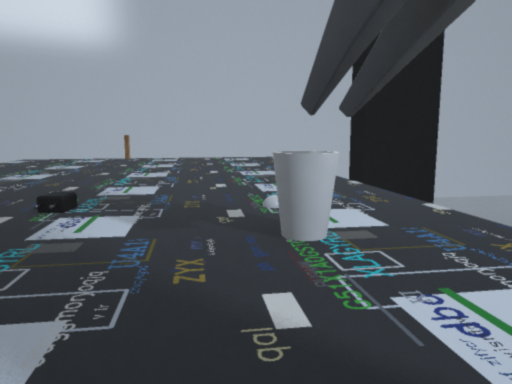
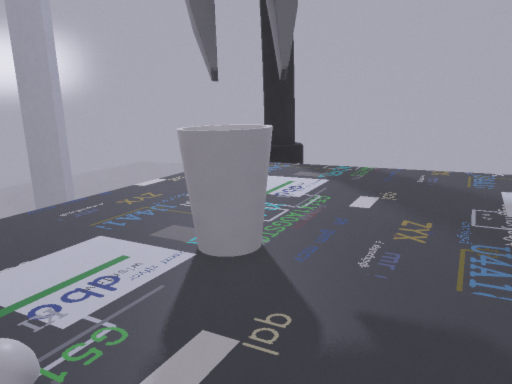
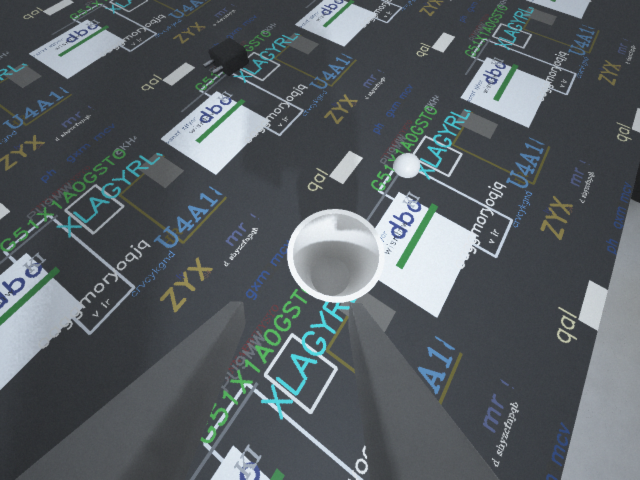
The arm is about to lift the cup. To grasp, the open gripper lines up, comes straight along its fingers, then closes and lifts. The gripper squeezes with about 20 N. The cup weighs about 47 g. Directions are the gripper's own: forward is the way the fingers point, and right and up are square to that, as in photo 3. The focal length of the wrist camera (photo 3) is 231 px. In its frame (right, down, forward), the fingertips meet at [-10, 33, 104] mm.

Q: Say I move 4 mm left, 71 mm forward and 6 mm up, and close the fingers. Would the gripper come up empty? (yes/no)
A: no

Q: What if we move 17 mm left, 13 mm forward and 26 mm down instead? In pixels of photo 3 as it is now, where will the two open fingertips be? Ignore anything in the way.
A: [225, 336] and [312, 337]

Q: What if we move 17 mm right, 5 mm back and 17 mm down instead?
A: [282, 350] and [386, 352]

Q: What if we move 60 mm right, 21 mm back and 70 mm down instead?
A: [374, 466] and [474, 467]

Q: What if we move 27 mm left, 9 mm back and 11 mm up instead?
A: [165, 302] and [283, 304]
